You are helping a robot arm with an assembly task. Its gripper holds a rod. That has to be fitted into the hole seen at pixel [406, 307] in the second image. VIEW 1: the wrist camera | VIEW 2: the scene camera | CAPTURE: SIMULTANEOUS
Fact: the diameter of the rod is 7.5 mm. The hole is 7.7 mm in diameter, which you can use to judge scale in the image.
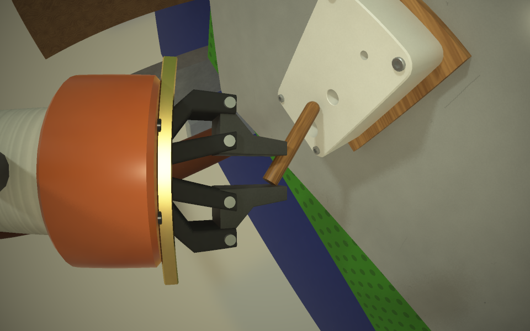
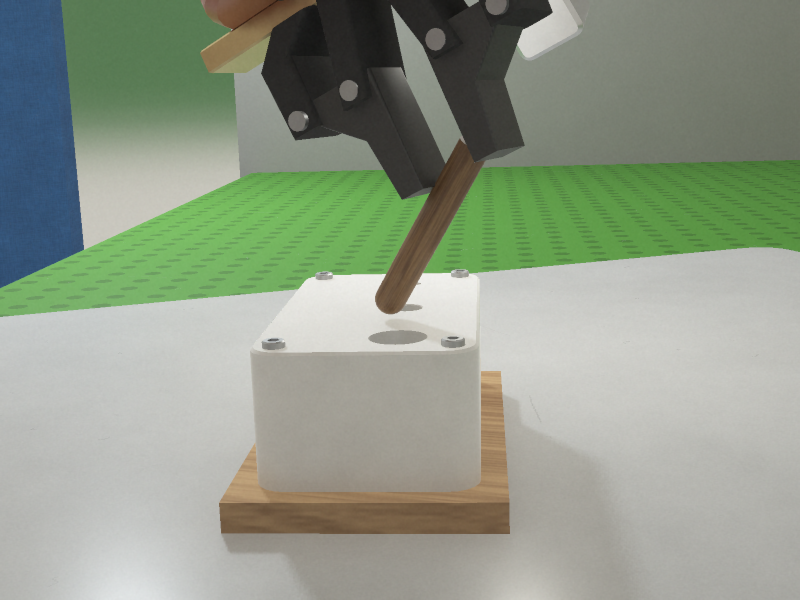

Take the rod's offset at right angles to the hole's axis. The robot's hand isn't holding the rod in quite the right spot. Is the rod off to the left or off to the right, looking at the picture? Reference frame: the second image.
It's off to the left.

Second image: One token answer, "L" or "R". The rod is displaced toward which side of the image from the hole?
L

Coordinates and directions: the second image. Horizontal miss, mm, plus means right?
-5.6 mm

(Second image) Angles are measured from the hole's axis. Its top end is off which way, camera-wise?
Toward the camera.

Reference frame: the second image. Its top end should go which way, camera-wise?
Away from the camera.

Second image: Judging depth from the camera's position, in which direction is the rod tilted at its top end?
Toward the camera's position

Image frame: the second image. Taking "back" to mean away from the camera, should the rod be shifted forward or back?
back

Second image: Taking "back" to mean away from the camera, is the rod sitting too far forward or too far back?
too far forward

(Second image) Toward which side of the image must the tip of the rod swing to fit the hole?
Right

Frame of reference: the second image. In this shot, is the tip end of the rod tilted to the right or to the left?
It's tilted to the left.
